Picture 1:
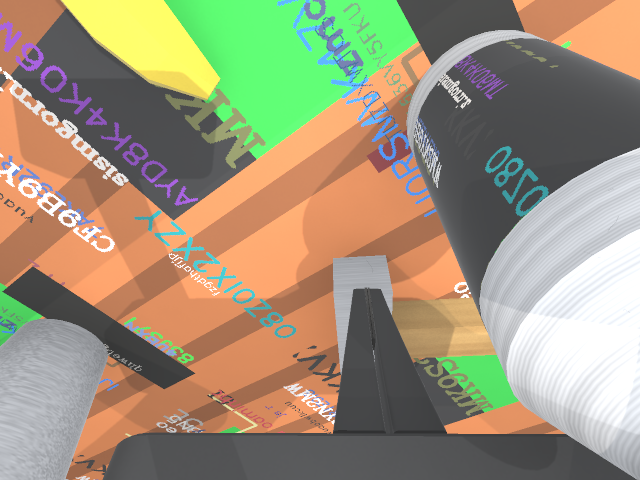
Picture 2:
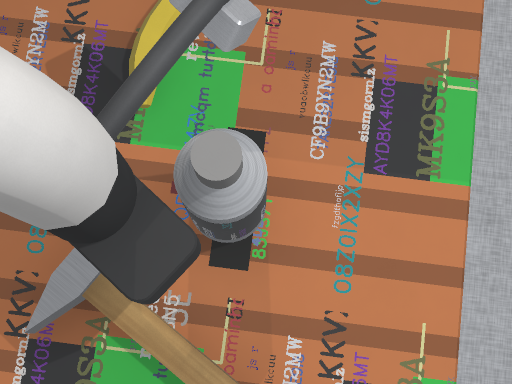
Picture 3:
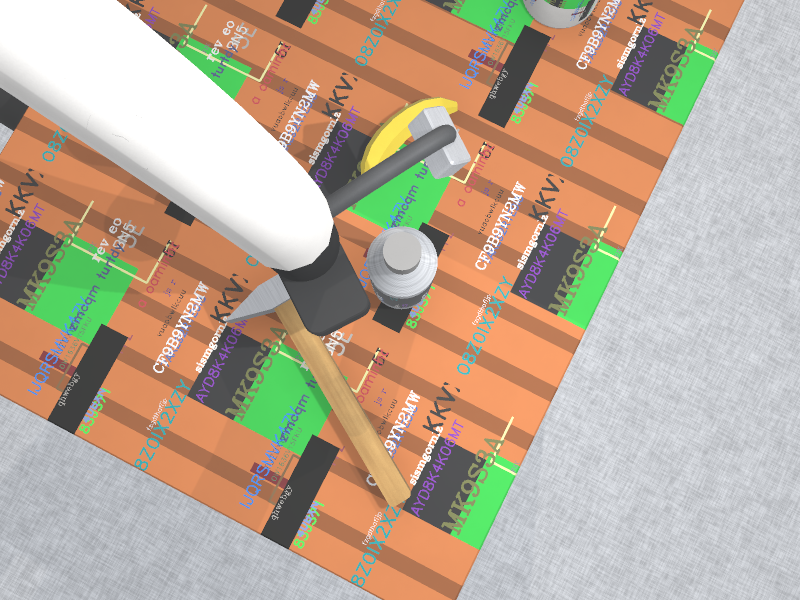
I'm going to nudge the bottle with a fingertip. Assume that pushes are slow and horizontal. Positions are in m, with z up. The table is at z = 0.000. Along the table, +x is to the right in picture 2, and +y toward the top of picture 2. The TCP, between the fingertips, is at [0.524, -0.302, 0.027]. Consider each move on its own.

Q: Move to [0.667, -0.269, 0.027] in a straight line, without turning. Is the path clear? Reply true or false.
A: false

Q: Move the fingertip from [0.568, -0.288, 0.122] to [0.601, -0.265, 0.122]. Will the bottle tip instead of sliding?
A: Yes

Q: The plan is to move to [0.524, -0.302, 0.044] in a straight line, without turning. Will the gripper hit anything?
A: No.

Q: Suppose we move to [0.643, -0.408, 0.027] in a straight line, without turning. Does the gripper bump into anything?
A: No.

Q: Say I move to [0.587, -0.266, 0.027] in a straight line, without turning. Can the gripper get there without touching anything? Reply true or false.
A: false
